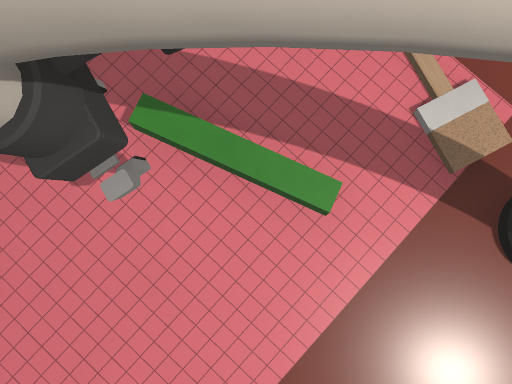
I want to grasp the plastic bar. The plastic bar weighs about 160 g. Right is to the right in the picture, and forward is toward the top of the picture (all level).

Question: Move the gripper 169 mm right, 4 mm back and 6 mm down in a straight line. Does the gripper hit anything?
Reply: No
